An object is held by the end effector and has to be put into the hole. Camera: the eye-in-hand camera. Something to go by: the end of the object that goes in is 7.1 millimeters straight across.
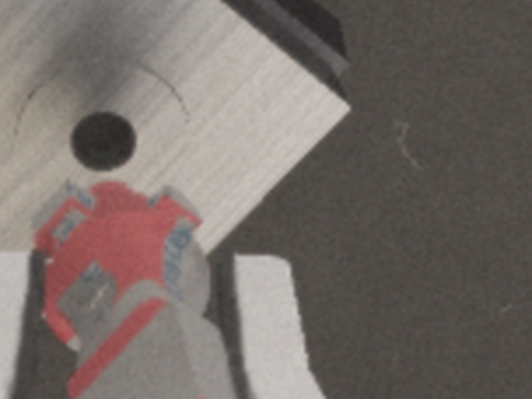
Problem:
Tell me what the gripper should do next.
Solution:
Swing the object's back end 4° left, pivoting on its tip. Shift the object 0.15 cm to the near side. Then slide it straight in.
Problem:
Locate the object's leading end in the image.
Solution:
(109, 209)
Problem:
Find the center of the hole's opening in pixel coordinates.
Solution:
(103, 141)
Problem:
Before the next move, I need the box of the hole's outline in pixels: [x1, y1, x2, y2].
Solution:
[70, 111, 136, 172]
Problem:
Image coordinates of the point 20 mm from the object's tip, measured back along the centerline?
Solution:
(134, 321)
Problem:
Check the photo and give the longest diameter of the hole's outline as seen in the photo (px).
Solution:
67
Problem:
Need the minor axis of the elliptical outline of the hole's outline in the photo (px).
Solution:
60
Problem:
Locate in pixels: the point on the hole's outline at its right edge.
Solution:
(136, 139)
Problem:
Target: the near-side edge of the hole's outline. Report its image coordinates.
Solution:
(101, 111)
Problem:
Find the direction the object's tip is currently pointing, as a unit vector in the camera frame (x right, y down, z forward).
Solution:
[-0.14, -0.29, 0.95]
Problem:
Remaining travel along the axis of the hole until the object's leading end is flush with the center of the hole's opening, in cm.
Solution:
1.21 cm
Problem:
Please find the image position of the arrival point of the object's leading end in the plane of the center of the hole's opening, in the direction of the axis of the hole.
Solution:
(105, 154)
